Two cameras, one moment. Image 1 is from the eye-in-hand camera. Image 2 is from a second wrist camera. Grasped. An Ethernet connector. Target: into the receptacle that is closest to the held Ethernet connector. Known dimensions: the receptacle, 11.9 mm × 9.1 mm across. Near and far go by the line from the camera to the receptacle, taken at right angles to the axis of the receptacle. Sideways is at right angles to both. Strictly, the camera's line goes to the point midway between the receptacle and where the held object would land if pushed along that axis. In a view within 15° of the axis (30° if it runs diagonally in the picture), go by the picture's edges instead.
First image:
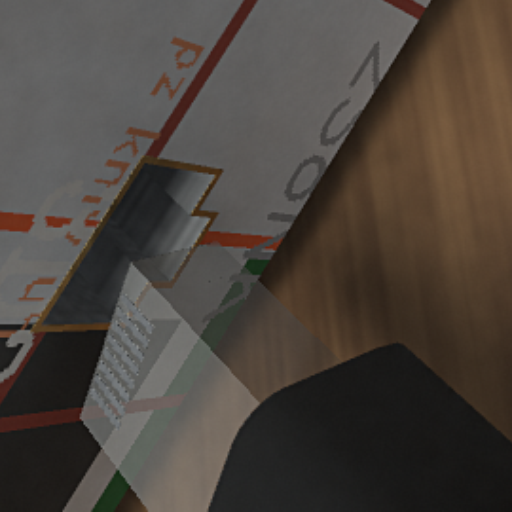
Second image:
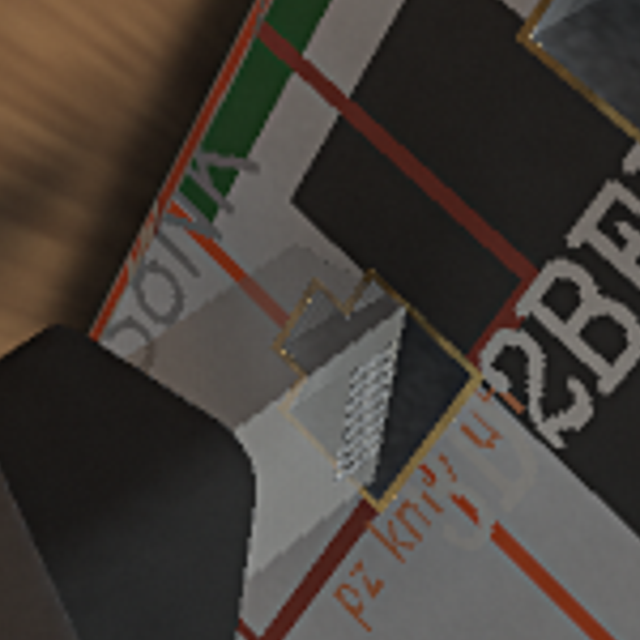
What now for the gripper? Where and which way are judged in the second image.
Tilt the Ethernet connector's tail end 3 deg up in the image, pivoting on its tip. Turn it 18 deg clockwise, as seen from its tail end. Move the Ethernet connector 2.4 mm down in the image and 3.0 mm farther from the camera. Then slide it straight in.
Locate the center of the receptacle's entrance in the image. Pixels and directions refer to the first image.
(132, 245)
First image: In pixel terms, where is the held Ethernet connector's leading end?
(148, 324)
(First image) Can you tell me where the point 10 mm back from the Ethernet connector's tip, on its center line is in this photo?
(236, 425)
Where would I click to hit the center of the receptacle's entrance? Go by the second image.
(375, 393)
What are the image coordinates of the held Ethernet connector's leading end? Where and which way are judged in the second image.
(337, 360)
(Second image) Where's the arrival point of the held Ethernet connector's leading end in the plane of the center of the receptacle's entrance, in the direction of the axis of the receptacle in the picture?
(381, 332)
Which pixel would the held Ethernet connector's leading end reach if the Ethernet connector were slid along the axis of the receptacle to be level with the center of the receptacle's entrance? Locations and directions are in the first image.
(120, 292)
